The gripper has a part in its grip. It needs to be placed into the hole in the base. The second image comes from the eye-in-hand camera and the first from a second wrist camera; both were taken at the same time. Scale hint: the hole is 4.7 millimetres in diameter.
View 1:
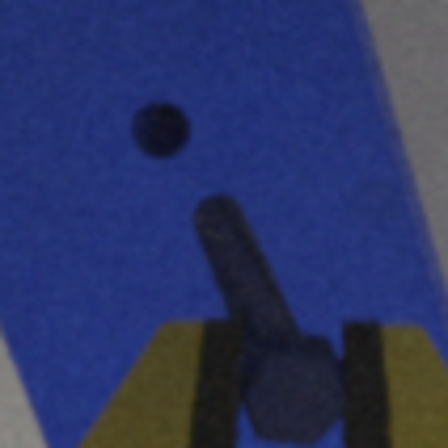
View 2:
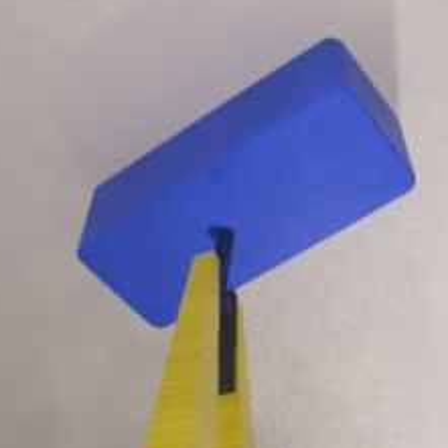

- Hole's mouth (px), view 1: (160, 130)
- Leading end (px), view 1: (218, 217)
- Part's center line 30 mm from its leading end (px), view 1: (288, 379)
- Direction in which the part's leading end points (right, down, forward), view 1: [-0.19, -0.39, 0.90]
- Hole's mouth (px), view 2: (217, 232)
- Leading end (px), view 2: (226, 233)
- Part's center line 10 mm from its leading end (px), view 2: (222, 254)
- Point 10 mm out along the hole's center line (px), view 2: (215, 258)
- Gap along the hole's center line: 0.0079 m
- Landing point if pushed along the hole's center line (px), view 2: (227, 213)
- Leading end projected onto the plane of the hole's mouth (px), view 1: (222, 185)
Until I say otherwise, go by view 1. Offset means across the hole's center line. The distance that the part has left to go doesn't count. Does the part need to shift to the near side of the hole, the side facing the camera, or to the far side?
near
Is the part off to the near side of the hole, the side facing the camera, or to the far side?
far
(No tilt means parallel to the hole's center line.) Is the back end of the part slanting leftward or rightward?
It slants rightward.
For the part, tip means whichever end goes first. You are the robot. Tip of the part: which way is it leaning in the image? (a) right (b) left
b
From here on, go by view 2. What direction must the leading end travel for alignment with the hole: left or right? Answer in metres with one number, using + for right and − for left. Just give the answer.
-0.0022
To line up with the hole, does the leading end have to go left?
Yes
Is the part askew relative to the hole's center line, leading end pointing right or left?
Right
